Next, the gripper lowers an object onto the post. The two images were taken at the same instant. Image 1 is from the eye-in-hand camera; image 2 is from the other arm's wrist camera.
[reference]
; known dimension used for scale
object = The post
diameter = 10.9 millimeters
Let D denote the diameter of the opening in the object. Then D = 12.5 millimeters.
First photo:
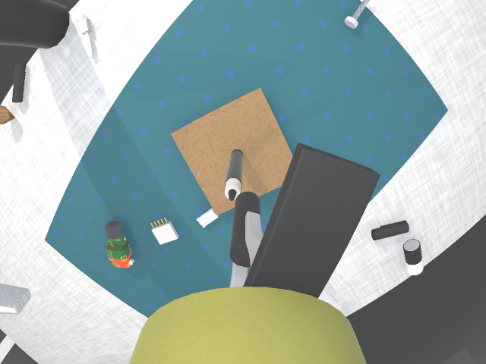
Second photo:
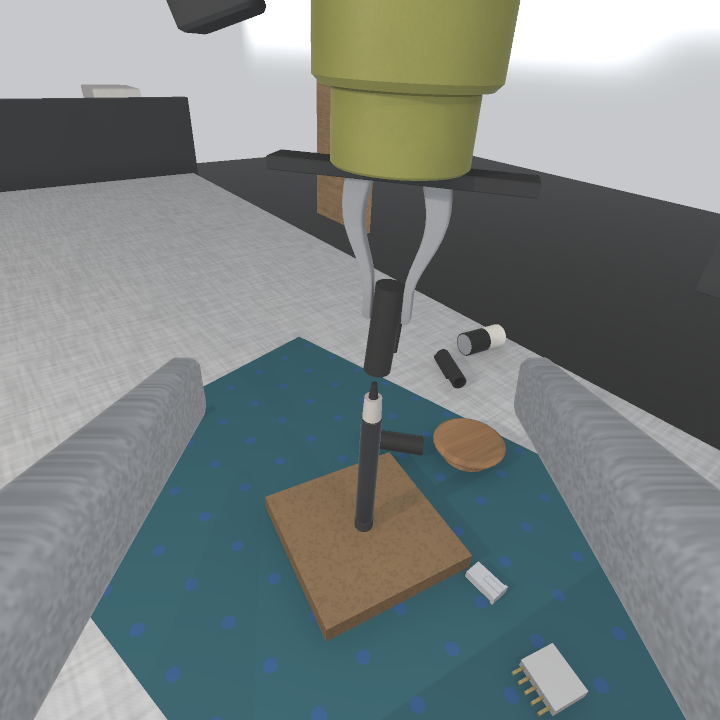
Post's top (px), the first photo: [231, 198]
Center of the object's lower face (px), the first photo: [247, 202]
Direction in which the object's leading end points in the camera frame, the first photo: [0.02, -0.39, 0.92]
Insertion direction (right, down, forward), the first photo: [0.00, -0.32, 0.95]
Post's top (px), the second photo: [374, 383]
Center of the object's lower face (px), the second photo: [376, 369]
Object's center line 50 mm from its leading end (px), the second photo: [390, 288]
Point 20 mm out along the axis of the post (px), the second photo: [376, 351]
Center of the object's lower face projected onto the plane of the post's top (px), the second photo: [376, 372]
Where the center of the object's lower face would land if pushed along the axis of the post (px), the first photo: [247, 201]
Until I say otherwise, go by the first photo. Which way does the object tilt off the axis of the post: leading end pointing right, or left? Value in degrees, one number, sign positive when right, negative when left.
1
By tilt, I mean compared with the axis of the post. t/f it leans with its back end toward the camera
false
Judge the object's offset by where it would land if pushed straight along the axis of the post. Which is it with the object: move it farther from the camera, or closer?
Move it closer to the camera, 1 mm.
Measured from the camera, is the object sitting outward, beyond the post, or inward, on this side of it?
Outward
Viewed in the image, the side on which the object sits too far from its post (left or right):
Right
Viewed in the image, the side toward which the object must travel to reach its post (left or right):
Left
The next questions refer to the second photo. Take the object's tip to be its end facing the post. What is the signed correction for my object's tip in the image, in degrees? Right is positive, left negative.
4°
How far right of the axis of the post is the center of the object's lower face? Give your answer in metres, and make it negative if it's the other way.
0.001
